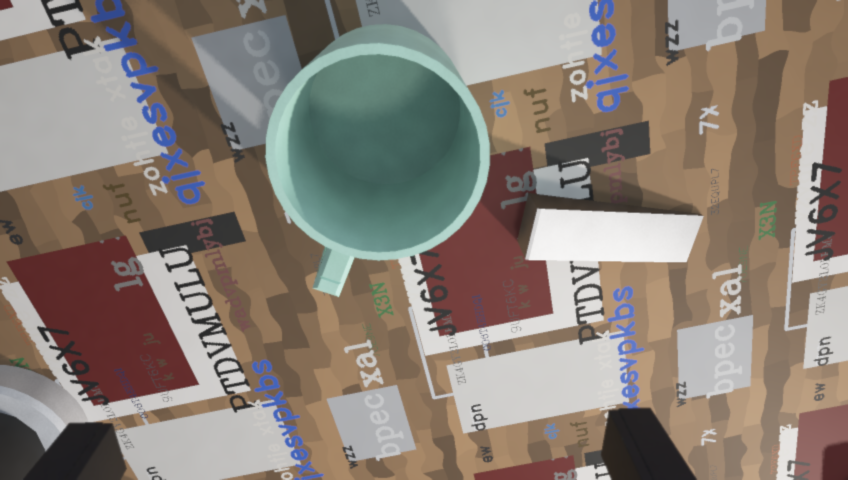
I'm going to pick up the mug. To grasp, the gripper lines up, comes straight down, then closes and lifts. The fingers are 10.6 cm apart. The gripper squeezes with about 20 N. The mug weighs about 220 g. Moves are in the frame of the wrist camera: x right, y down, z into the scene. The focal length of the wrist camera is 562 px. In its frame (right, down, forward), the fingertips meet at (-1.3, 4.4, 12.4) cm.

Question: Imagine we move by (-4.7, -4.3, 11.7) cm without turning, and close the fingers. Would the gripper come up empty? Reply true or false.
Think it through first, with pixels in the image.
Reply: Open fingertips: (158, 243) and (407, 238)
Their height above the table: 6.4 cm
Way in: a finger hits the mug at (408, 248).
Answer: true

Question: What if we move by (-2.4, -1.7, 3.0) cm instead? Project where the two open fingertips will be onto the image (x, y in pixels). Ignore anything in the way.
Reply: (92, 340) and (480, 331)

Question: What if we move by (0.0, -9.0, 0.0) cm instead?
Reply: (121, 31) and (603, 28)
